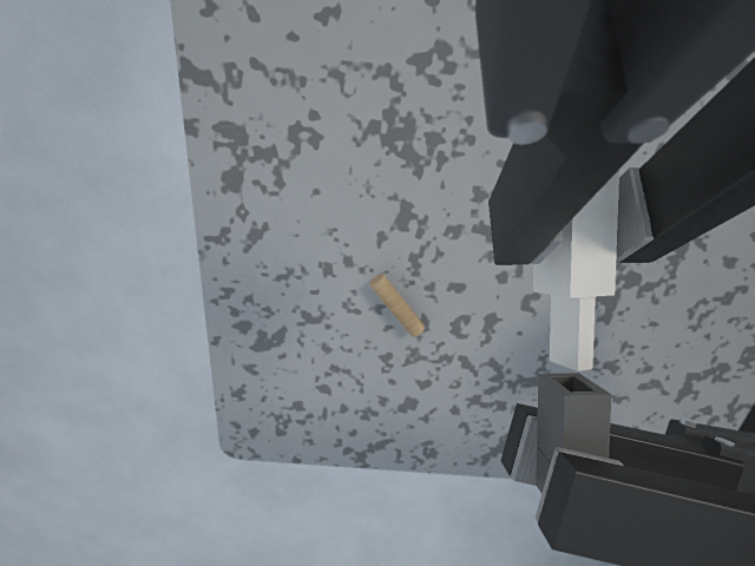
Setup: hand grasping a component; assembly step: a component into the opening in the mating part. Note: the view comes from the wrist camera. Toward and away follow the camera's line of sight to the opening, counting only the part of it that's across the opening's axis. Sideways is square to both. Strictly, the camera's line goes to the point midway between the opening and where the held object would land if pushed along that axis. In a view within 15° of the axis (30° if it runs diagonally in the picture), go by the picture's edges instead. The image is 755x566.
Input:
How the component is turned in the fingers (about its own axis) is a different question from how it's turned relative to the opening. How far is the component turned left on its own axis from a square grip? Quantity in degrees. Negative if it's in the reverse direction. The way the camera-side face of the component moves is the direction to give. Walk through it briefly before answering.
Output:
Across its tip, its midline runs from [563, 365] to [577, 364]
Square in the fingers, that would run from [561, 365] to [578, 364]
So it's rolled about 18° right
Final answer: -18
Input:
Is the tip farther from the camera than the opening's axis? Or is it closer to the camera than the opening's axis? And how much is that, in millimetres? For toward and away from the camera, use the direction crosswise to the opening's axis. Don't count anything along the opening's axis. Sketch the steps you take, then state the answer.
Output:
Tip at [570, 365], opening at [572, 383]
Gap along the axis ≈ 3.0 mm
Pushed straight in, it lands at [569, 376]
Its miss has a component of 6.3 px farther from the camera
Scale that way ≈ 1.19 px/mm
Offset = 6.3 / 1.19 = 5.3 mm
Final answer: farther, 5.3 mm
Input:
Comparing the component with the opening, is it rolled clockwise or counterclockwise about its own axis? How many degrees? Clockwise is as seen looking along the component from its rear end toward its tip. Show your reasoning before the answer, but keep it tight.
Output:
Across its tip, its midline runs from [563, 365] to [577, 364]
Matched to the opening, that would run from [561, 365] to [578, 364]
So it's rolled about 18° counterclockwise
Final answer: counterclockwise, 18°
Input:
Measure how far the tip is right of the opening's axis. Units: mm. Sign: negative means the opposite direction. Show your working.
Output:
Tip at [570, 365], opening at [572, 383]
Gap along the axis ≈ 3.0 mm
Pushed straight in, it lands at [569, 376]
Its miss has a component of 2.6 px left
Scale that way ≈ 4.4 px/mm
Offset = 2.6 / 4.4 = 0.6 mm
Final answer: -0.6
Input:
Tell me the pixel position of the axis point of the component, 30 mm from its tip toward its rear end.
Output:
[573, 245]
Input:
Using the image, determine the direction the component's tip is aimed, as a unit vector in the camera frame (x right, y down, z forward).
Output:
[0.01, 0.99, 0.10]
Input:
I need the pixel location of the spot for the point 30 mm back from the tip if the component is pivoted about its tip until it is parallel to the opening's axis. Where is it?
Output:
[573, 245]
